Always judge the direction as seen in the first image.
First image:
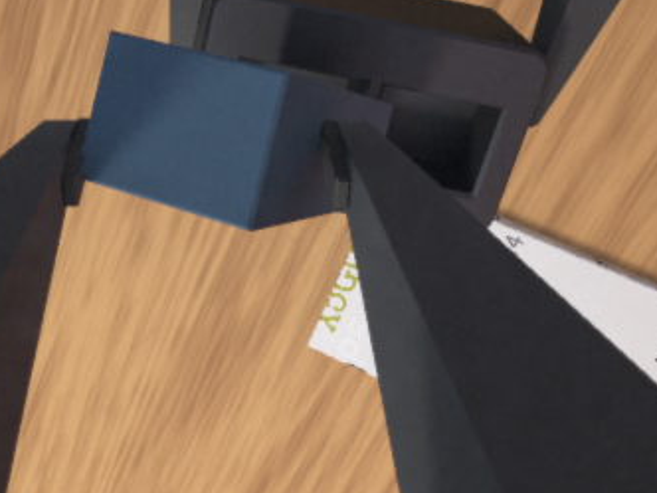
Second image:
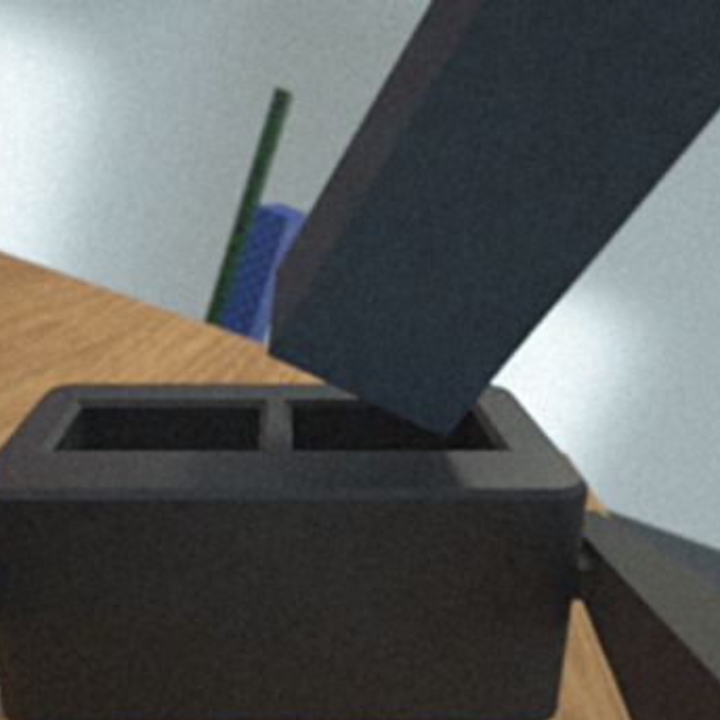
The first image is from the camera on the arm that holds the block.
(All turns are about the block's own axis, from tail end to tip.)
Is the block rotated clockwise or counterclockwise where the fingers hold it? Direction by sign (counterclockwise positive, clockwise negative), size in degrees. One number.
-14
